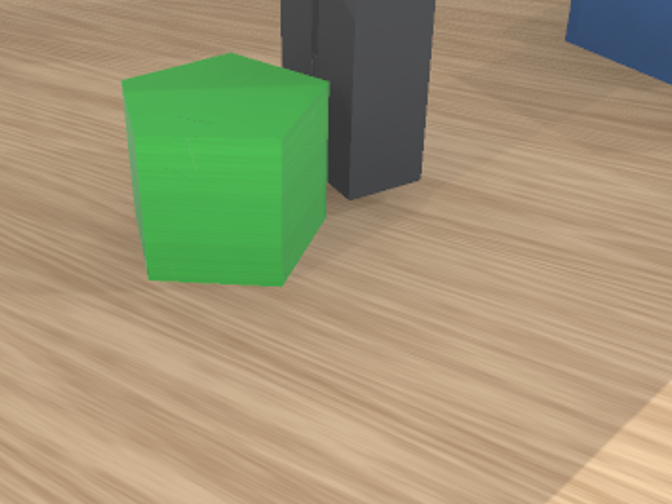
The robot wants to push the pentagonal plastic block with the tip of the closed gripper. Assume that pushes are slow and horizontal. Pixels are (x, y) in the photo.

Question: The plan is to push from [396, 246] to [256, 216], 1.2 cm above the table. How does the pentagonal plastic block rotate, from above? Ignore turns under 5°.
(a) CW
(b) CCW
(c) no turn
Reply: a
